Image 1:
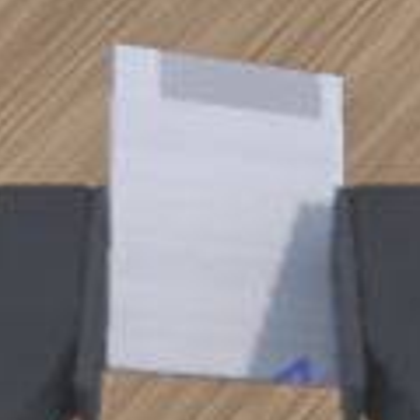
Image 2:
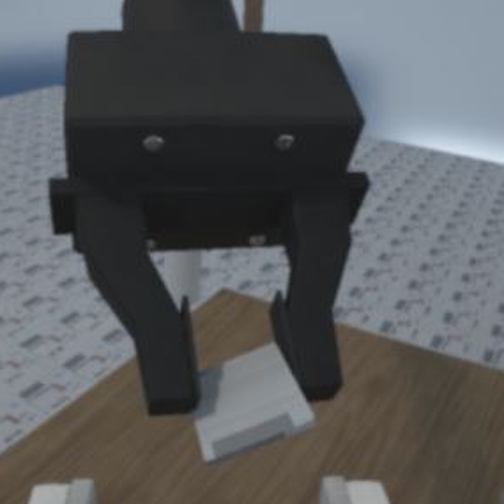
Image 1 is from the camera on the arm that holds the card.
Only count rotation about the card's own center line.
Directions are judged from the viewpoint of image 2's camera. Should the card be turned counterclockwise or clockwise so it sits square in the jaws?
clockwise
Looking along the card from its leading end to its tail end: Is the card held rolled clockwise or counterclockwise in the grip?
counterclockwise
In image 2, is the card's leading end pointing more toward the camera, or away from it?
toward
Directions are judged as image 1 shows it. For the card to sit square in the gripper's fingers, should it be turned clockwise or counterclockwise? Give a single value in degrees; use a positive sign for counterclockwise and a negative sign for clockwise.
21
